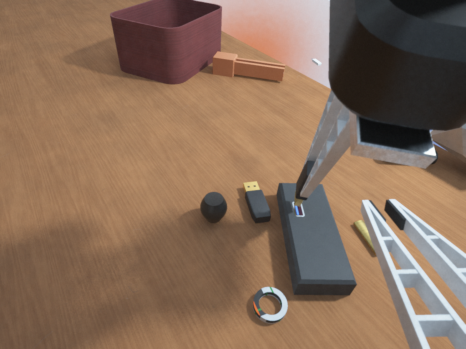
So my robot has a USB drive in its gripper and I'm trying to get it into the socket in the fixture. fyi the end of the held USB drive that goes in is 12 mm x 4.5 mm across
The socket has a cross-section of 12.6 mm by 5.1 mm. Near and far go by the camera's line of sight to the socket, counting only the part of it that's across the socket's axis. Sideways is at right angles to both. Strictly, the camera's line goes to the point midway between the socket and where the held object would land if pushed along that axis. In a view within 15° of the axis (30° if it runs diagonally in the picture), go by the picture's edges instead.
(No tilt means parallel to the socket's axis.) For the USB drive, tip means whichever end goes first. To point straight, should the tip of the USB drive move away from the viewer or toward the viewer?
toward
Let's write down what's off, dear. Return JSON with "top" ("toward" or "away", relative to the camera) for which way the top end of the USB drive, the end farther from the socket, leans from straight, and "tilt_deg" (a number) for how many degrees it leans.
{"top": "toward", "tilt_deg": 14}
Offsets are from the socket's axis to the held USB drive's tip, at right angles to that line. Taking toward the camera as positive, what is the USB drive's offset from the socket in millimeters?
-2.9 mm
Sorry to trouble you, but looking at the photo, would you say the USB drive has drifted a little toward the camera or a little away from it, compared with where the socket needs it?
away
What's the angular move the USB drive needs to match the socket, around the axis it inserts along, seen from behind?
11 degrees counterclockwise
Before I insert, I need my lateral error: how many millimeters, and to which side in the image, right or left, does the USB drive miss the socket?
2.7 mm, left
